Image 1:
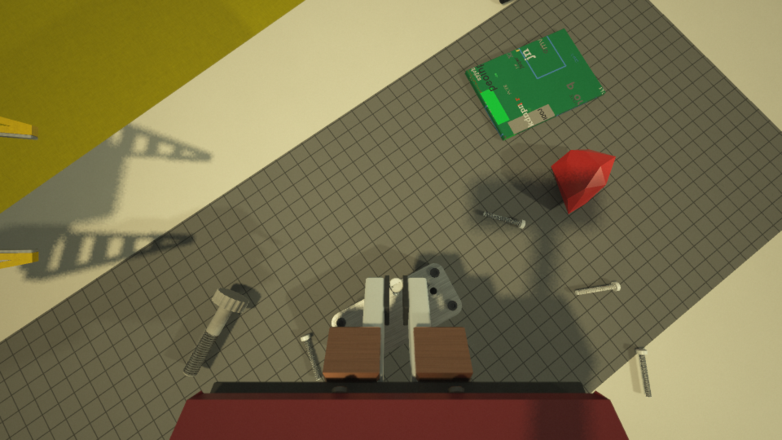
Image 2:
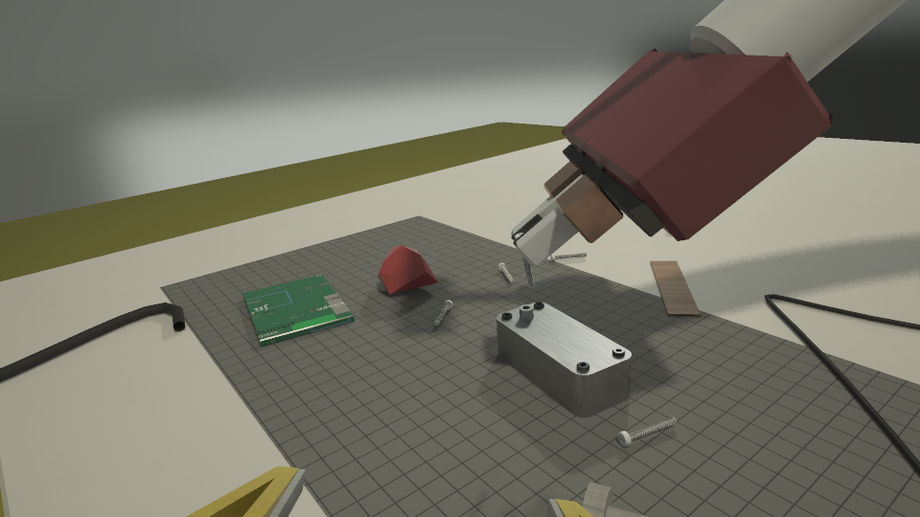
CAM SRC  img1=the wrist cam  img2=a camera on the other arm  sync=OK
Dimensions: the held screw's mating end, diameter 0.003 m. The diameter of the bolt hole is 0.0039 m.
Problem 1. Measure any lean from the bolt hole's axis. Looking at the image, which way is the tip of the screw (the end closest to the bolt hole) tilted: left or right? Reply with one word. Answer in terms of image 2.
right
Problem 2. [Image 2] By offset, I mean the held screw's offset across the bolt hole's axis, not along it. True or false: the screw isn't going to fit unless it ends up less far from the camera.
False
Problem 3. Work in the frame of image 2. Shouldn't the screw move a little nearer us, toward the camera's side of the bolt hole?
No
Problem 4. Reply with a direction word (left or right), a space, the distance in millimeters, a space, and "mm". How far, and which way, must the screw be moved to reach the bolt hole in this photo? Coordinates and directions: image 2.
left 3 mm
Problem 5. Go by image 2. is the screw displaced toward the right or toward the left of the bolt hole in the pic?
toward the right
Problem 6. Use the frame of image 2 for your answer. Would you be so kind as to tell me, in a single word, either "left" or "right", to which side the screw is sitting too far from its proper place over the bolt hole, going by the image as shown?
right
